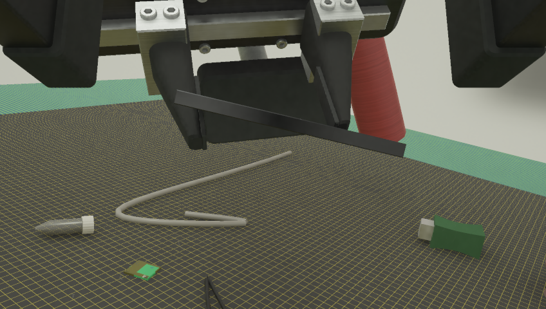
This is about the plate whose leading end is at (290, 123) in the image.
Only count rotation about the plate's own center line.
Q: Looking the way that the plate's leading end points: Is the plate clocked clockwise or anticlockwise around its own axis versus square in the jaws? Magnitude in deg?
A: anticlockwise, 19°
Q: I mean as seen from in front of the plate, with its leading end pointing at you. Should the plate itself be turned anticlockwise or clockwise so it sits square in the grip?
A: anticlockwise
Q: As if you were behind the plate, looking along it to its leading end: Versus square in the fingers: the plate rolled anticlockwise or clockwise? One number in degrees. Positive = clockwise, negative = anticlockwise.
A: -19
